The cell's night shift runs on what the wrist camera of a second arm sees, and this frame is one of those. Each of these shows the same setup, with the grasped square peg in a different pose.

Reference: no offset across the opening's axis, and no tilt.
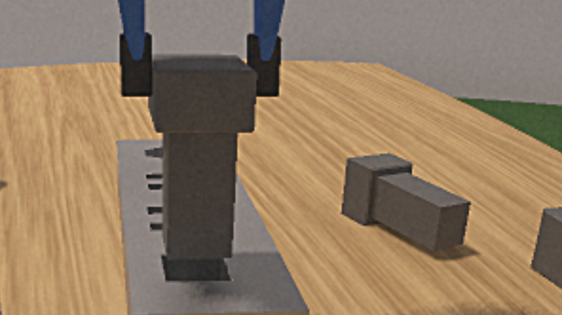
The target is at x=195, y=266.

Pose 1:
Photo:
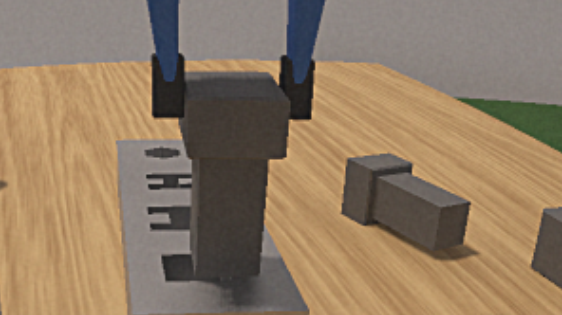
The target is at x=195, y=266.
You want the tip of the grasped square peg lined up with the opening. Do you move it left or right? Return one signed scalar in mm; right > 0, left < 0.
-10.2
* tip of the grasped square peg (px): x=223, y=260

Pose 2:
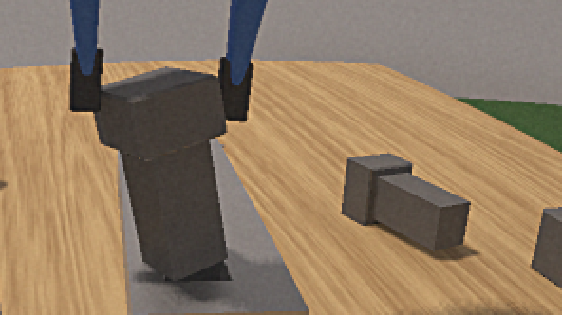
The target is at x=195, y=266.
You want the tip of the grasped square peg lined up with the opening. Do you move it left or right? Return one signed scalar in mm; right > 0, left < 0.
3.9
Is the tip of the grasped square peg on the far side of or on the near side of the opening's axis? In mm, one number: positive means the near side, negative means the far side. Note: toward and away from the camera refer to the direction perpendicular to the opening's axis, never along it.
0.7
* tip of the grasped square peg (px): x=184, y=259

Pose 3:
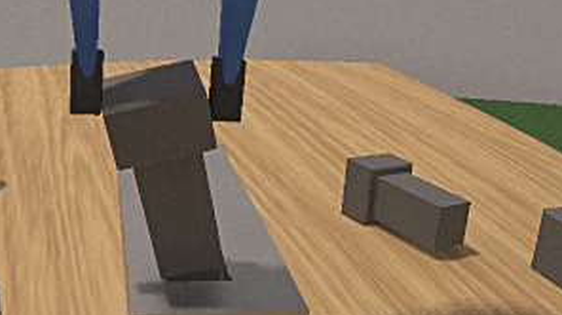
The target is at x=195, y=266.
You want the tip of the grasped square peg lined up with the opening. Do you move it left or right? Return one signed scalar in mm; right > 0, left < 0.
2.4
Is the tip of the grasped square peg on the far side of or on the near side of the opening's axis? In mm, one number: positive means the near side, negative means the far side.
1.6
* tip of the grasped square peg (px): x=188, y=254

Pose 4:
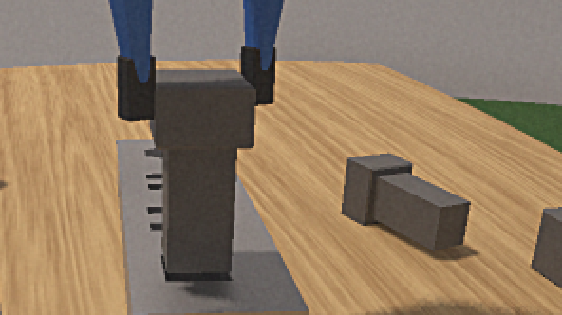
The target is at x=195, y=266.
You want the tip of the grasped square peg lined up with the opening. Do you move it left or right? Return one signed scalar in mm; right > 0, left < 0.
0.0
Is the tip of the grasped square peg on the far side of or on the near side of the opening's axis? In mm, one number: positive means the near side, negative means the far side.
-0.2
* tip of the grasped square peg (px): x=195, y=259

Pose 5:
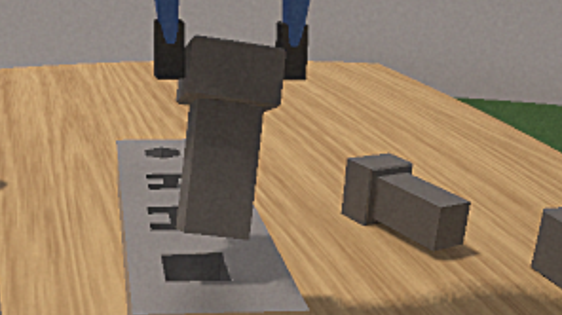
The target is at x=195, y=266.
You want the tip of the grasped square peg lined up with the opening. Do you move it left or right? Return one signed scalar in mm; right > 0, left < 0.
-5.3
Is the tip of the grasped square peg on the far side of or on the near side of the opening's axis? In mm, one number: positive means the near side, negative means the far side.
2.3
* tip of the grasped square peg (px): x=211, y=234

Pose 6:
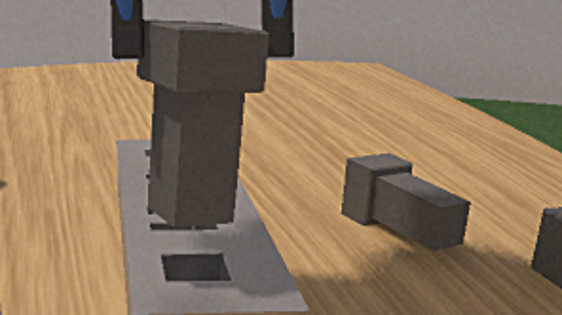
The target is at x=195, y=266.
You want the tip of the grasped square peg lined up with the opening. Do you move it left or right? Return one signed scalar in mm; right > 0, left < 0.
2.5
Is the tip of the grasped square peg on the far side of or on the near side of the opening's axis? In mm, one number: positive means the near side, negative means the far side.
1.3
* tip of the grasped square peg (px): x=189, y=215

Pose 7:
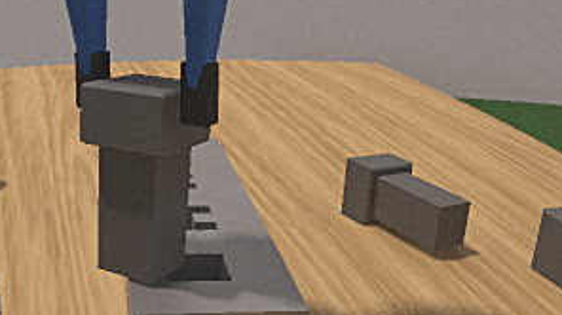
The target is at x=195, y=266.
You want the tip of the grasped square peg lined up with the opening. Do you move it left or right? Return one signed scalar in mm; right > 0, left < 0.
19.6
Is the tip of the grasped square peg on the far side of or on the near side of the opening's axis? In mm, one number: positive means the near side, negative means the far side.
2.6
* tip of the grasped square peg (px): x=141, y=266
